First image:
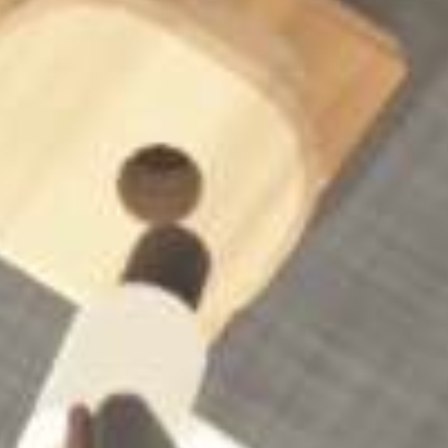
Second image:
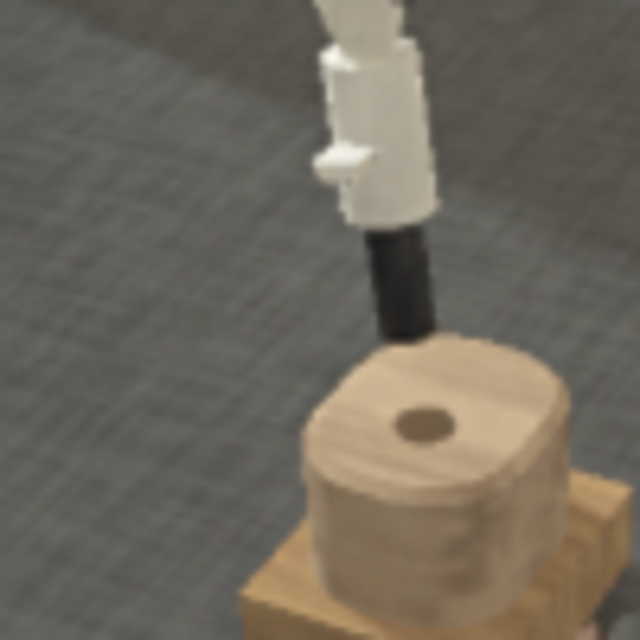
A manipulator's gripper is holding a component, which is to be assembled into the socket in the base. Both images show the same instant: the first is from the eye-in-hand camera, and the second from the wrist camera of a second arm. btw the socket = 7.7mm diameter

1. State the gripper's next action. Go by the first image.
Swing the component's tail end 8 deg right and 6 deg to the near side, pivoting on its tip. Shift the component 1.4 mm left and 1.7 mm to the near side. Then slide it straight in.
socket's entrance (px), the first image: [160, 185]
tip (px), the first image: [172, 258]
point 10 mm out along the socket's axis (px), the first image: [157, 223]
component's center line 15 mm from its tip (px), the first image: [140, 341]
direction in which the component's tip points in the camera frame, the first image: [0.22, -0.39, 0.89]
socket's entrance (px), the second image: [425, 424]
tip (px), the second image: [408, 334]
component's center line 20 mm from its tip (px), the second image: [386, 173]
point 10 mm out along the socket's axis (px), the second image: [423, 354]
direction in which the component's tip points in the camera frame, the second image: [0.11, 0.89, 0.45]
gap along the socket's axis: 13.7 mm
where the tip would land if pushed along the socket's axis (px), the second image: [411, 431]
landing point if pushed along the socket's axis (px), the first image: [174, 204]
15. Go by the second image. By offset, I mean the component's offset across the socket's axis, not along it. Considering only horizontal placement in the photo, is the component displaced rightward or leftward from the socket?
It's displaced leftward.
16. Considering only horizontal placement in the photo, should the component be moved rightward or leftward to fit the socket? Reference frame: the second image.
It should be moved rightward.
